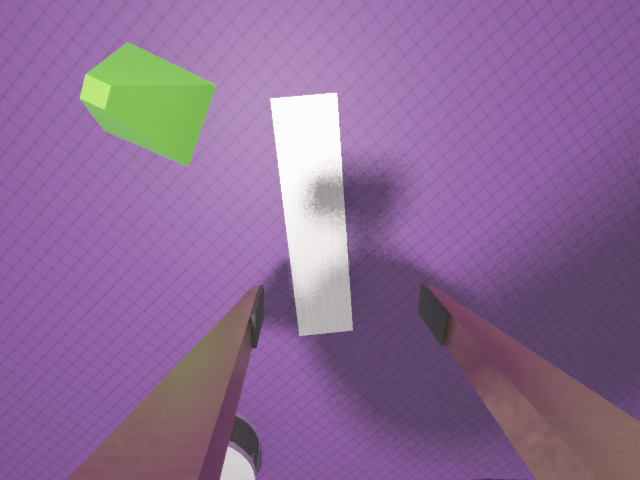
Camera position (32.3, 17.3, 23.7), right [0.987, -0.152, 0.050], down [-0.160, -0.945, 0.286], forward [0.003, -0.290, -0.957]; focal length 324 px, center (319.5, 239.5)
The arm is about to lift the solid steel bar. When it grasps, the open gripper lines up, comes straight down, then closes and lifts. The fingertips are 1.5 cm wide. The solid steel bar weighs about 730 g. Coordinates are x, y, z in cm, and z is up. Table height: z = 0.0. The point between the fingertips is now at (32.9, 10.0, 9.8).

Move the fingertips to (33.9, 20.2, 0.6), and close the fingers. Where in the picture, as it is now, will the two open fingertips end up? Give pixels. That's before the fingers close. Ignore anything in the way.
(263, 92) and (375, 95)

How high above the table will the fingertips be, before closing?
0.6 cm

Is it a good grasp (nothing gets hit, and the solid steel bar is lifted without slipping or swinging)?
No.

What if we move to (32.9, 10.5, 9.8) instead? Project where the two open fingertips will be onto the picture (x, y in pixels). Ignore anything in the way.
(262, 290) and (418, 289)

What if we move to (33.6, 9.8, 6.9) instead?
(282, 277) and (412, 276)

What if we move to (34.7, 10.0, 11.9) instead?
(302, 316) and (478, 314)

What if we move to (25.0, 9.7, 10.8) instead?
(87, 345) and (255, 343)
